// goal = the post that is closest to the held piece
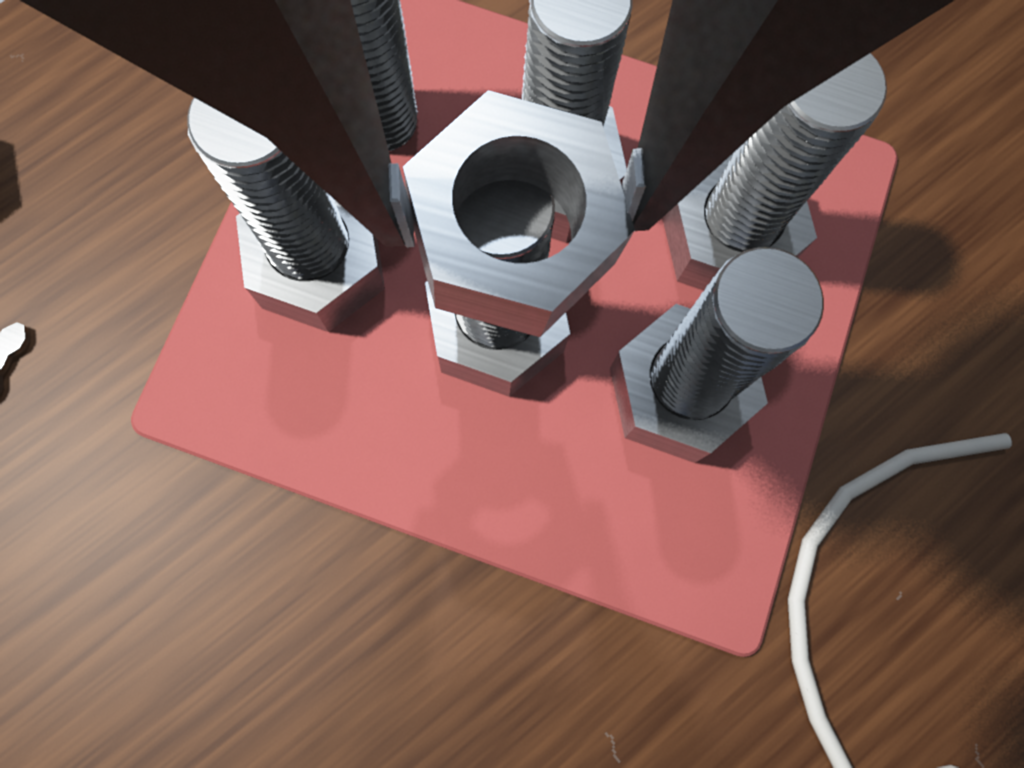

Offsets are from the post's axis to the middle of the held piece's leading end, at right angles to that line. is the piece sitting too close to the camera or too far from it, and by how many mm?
too close to the camera, 6 mm
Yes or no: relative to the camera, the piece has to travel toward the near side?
No
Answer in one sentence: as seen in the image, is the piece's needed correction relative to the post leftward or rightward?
Its needed correction is leftward.
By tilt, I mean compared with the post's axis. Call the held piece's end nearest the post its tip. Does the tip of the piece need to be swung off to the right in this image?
Yes.
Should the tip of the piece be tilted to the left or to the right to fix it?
The tip should be tilted to the right.
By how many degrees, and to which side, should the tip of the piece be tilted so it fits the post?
2.7° to the right
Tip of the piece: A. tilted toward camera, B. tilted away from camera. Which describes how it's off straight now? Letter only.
B
